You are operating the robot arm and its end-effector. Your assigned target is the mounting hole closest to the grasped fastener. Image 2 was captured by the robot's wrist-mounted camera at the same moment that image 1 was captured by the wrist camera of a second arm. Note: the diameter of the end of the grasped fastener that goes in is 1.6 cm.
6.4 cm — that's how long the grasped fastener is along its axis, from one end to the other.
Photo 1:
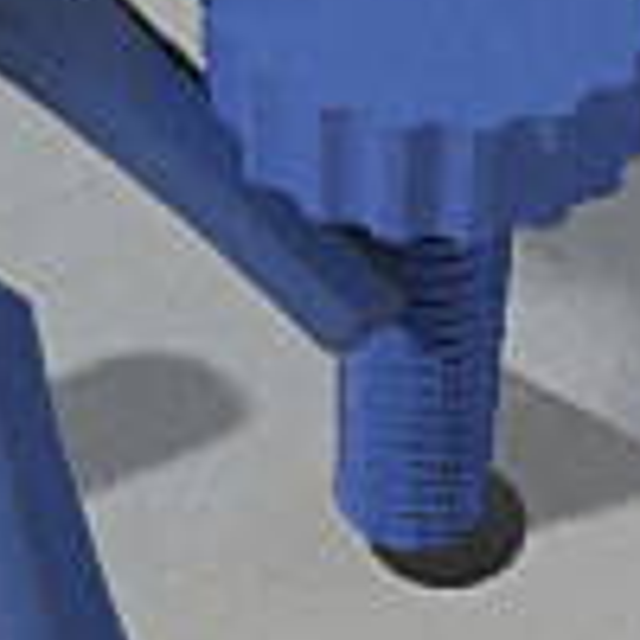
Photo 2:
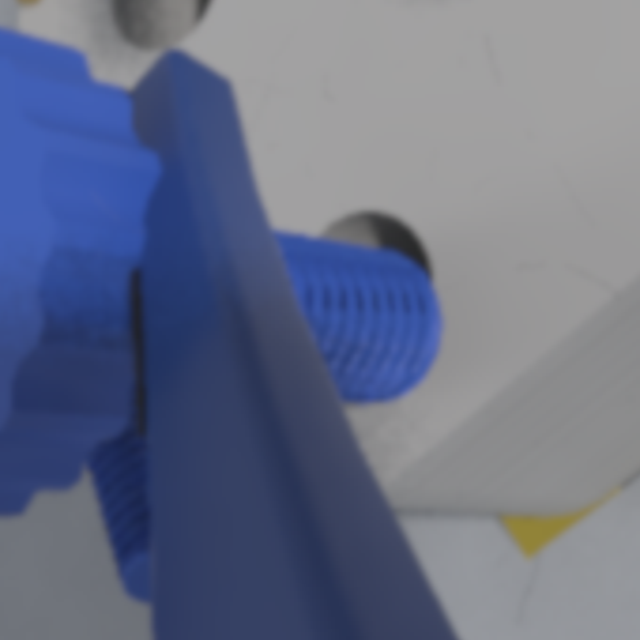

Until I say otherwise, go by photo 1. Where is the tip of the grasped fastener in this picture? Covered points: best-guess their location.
(410, 494)
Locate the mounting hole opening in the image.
(445, 521)
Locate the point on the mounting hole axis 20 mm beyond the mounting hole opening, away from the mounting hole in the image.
(452, 391)
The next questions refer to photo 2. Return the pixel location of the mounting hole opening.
(361, 291)
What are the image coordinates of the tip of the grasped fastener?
(379, 327)
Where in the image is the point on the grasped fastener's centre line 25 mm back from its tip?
(218, 306)
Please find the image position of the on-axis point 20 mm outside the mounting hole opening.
(243, 264)
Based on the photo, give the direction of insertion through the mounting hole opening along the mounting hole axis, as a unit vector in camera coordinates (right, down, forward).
[0.69, 0.14, 0.71]
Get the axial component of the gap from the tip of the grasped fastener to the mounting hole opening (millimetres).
0.5
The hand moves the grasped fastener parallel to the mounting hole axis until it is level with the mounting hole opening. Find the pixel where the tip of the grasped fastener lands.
(381, 328)
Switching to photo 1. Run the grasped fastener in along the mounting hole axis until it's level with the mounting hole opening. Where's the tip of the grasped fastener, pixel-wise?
(410, 497)
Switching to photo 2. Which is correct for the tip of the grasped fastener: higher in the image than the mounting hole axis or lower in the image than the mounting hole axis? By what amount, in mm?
3.3 mm lower
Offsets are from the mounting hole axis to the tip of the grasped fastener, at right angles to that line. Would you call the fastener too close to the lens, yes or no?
Yes
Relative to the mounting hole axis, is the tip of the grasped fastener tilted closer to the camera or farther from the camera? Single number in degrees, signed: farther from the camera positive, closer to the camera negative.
-2
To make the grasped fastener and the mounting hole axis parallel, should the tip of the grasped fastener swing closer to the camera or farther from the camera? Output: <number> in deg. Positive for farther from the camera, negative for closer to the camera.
+2
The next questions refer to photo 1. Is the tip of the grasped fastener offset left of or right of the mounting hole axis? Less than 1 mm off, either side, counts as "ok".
Left
